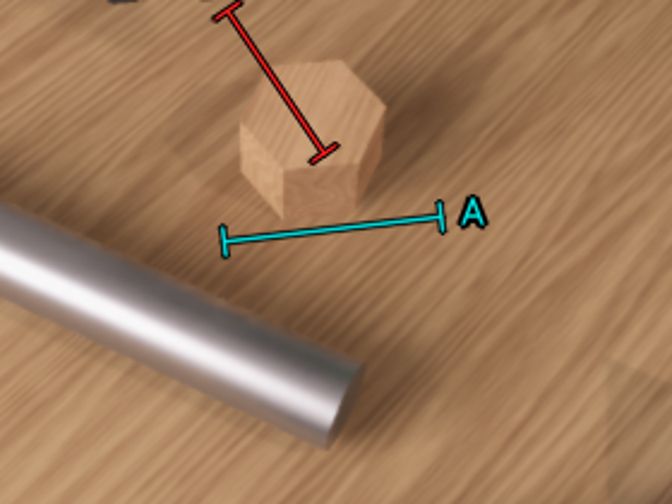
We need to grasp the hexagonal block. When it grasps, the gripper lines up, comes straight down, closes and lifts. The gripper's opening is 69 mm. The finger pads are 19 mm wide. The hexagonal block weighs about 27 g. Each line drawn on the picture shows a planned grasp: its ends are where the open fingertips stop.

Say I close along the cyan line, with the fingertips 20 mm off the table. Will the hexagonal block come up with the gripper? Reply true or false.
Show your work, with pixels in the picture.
Open fingertips: (224, 241) and (441, 216)
Way in: clear.
Between the pads: nothing. They close 8 mm to the side of it.
Answer: false
